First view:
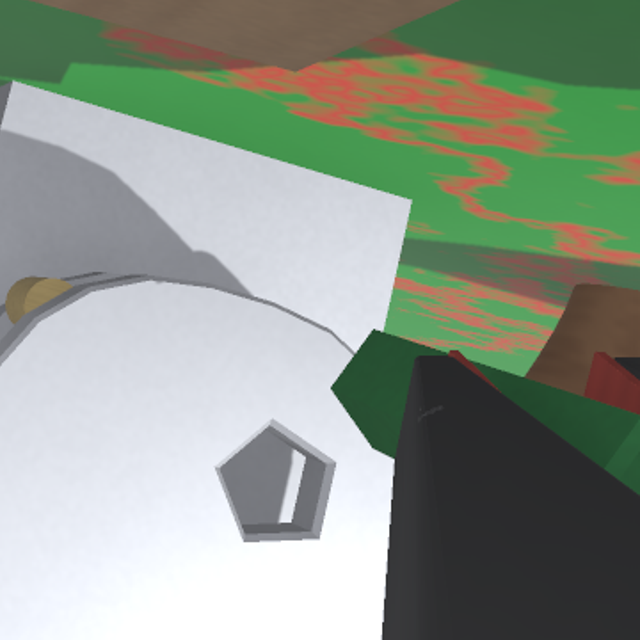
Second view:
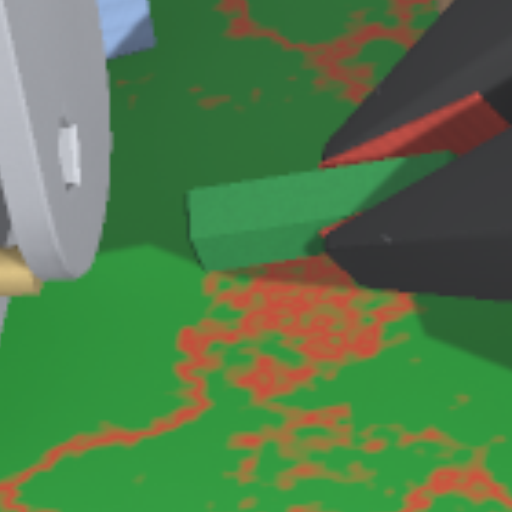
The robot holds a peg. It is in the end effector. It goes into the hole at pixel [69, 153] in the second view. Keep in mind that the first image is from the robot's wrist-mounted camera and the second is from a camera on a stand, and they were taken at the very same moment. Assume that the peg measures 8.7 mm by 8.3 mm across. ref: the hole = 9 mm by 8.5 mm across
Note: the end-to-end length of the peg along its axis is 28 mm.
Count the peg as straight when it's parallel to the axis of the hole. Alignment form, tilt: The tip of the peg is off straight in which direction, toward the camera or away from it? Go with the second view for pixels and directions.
The tip is off straight by 3° away from the camera.
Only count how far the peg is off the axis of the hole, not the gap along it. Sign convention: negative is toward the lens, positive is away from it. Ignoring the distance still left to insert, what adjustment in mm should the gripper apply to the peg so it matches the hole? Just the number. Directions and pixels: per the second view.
-4.6
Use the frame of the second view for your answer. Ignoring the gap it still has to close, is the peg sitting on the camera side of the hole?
No
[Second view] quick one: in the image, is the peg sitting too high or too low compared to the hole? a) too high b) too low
b
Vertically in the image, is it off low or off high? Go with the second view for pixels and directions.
Low
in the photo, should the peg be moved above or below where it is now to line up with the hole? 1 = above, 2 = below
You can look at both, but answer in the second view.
1
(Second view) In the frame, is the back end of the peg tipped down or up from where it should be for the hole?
up
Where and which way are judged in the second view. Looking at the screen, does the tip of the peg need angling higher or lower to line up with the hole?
Higher
